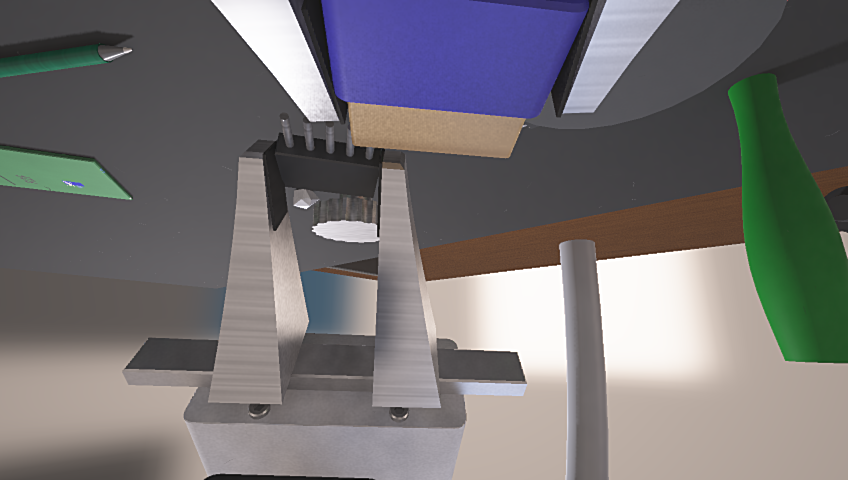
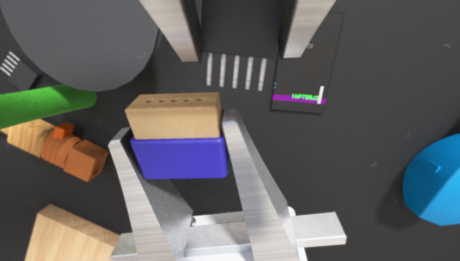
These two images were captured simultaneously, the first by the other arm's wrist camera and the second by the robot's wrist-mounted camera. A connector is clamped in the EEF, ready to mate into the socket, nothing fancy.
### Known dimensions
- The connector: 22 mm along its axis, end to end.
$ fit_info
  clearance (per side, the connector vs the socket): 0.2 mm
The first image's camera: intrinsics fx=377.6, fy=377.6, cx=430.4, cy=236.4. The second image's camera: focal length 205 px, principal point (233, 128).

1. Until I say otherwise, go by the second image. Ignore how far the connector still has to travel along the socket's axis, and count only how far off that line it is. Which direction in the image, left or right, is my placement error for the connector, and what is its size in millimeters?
Right, 17 mm
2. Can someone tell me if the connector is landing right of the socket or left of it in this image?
It's landing right of it.
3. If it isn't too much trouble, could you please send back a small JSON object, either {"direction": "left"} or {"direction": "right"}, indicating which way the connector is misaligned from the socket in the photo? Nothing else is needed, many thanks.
{"direction": "right"}
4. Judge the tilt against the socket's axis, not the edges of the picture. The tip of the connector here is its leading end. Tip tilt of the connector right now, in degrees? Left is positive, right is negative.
+10°
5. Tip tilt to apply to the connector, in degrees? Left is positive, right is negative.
-10°
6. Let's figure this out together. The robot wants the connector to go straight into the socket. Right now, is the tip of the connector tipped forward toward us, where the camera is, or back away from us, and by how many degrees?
Forward toward us, 9 degrees.
